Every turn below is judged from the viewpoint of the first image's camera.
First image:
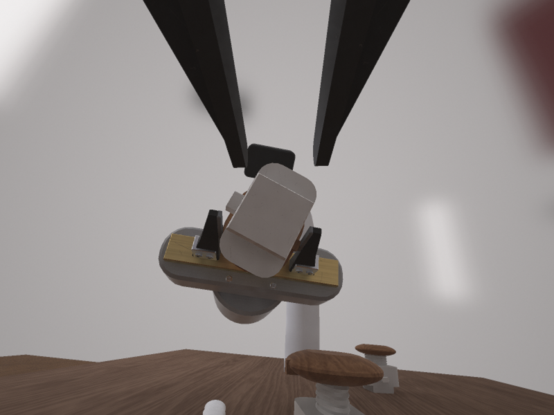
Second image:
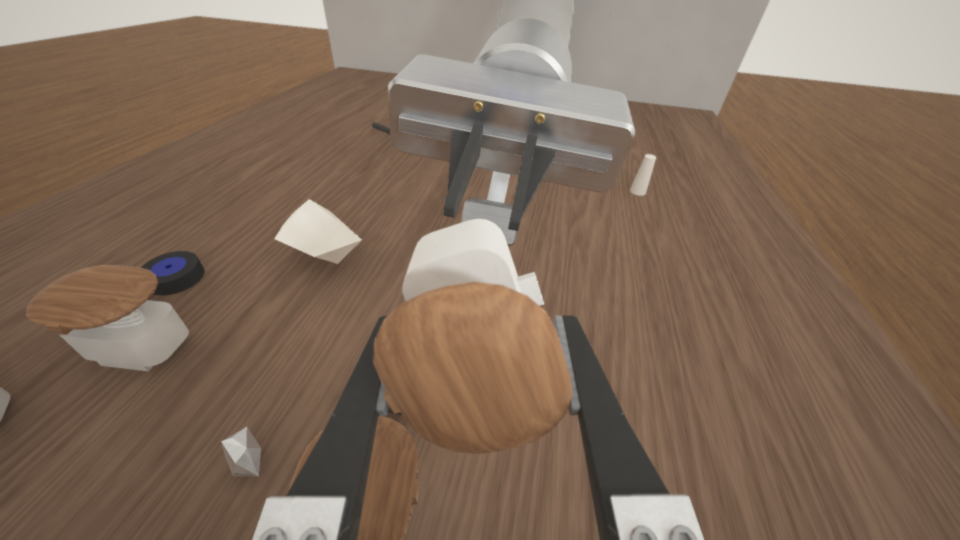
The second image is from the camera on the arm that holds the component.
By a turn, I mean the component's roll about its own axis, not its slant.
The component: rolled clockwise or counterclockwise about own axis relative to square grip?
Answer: clockwise
